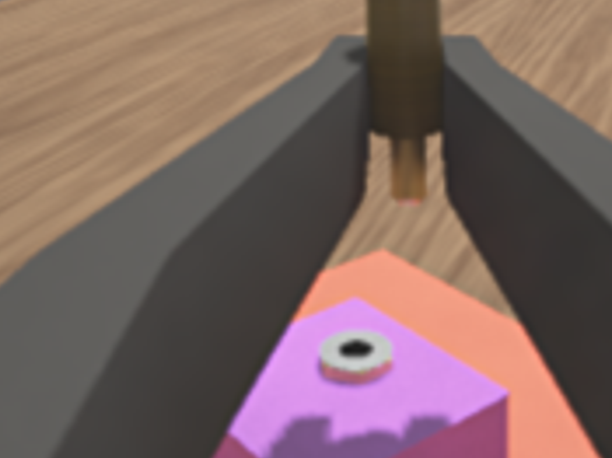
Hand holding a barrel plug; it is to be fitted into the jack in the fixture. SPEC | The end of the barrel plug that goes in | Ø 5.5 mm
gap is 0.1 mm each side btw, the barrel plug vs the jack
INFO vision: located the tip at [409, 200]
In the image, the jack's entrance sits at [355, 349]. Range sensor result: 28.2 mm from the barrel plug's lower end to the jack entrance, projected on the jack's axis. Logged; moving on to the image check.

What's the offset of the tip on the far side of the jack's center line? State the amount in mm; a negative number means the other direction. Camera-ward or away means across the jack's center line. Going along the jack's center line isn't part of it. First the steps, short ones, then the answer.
Tip at [409, 200], jack at [355, 349]
Gap along the axis ≈ 28.2 mm
Pushed straight in, it lands at [409, 374]
Its miss has a component of 25.4 px nearer to the camera
Scale that way ≈ 3.57 px/mm
Offset = 25.4 / 3.57 = 7.1 mm
Answer: -7.1
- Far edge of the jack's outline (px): [356, 339]
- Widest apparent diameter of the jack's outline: 36 px
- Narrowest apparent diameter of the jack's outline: 20 px
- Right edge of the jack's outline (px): [373, 349]
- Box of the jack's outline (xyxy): [337, 339, 373, 359]
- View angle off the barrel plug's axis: 70°
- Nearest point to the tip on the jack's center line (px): [354, 182]
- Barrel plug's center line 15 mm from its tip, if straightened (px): [409, 103]
